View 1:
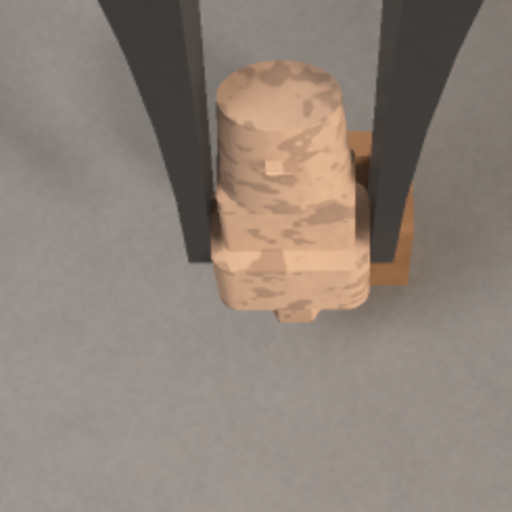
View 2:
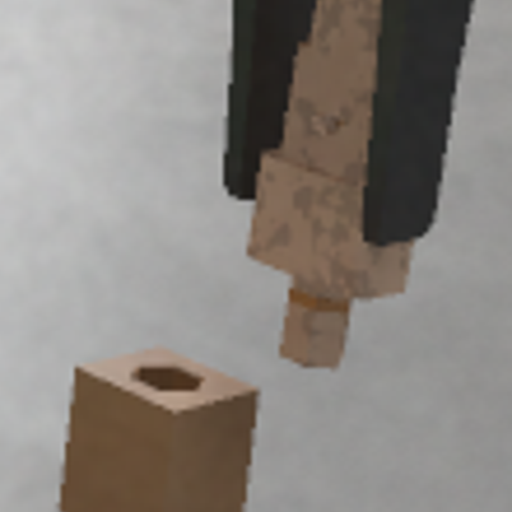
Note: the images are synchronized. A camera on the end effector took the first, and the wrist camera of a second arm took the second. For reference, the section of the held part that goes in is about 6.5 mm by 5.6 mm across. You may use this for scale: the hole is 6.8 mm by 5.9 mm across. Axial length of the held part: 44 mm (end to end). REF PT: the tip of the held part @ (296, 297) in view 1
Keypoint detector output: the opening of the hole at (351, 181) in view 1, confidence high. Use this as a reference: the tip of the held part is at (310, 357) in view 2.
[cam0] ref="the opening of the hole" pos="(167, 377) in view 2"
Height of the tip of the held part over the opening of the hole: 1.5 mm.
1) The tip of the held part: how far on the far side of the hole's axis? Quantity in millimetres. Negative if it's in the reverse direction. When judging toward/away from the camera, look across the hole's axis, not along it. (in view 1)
-14
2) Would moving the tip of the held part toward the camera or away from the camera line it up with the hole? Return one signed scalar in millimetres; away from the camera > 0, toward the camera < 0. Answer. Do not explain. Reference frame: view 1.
+14
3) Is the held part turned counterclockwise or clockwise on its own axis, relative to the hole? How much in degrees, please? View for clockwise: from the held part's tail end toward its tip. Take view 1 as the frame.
0°
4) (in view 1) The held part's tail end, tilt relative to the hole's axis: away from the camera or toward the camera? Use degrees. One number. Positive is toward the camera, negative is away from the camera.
+2
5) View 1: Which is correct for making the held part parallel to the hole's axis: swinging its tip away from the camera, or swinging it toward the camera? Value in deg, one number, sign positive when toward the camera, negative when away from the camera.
+2
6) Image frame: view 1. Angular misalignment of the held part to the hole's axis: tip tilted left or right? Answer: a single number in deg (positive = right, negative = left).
+1
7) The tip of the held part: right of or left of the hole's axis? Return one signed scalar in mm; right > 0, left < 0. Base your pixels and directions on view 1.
-5
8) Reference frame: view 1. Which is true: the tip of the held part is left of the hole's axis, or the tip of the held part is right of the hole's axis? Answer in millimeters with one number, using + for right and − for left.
-5
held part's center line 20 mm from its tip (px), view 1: (289, 217)
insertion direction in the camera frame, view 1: [0.02, 0.32, 0.95]
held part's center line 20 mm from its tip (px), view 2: (345, 150)
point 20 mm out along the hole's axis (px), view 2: (193, 164)
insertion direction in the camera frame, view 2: [-0.11, 0.99, 0.11]
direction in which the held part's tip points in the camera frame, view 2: [-0.15, 0.98, 0.10]
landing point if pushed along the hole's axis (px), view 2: (308, 373)
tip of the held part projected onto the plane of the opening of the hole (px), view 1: (296, 303)
